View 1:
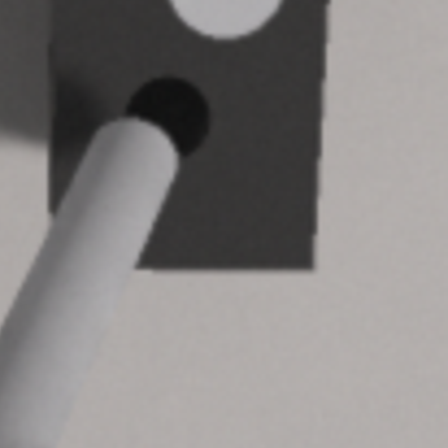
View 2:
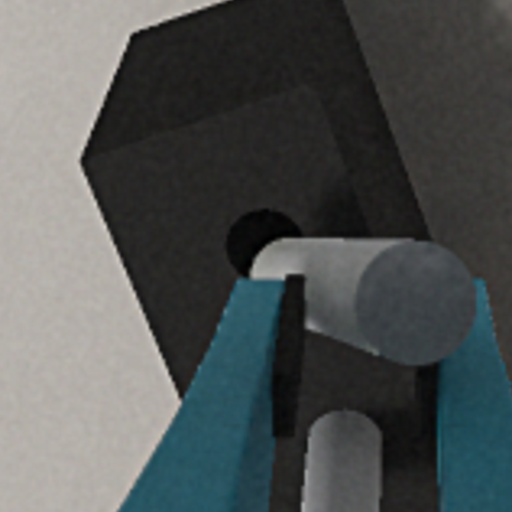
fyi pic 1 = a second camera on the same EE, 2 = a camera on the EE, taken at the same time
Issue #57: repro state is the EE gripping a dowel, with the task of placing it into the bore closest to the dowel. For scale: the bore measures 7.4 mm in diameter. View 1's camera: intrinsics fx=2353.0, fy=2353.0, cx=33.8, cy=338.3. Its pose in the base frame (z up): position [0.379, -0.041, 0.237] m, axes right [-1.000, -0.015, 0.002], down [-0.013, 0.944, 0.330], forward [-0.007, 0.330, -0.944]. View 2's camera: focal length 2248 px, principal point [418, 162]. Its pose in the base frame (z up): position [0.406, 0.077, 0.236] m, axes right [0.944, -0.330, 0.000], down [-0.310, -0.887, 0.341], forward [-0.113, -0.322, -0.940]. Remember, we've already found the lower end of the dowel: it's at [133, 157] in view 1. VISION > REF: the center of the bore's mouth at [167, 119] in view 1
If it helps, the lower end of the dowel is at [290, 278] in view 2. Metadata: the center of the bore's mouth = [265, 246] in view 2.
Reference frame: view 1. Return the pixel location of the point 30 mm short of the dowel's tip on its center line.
[32, 375]

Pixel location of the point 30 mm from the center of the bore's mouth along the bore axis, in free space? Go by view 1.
[190, 218]

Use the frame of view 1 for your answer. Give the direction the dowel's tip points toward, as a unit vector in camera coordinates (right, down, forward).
[0.27, -0.58, 0.77]

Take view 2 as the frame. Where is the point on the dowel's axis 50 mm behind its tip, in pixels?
[367, 293]

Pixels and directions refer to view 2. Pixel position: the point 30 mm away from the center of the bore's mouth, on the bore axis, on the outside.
[241, 386]

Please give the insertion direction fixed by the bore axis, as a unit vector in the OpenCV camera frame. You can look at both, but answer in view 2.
[0.00, -0.34, 0.94]

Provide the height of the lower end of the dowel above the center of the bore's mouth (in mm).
11 mm

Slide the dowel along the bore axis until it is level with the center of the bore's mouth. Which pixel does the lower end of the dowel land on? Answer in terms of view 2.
[297, 231]

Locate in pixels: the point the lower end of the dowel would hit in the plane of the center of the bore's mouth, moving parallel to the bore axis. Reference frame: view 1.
[128, 123]

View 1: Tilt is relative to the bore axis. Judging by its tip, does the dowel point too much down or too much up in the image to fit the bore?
up

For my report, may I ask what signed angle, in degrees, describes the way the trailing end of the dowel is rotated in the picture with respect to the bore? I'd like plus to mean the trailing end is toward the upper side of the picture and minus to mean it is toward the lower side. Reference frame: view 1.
-17°

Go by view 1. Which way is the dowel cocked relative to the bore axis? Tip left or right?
Right

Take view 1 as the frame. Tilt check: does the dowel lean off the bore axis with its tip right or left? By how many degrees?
Right, 16 degrees

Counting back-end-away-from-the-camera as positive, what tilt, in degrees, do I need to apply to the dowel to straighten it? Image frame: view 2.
23 degrees
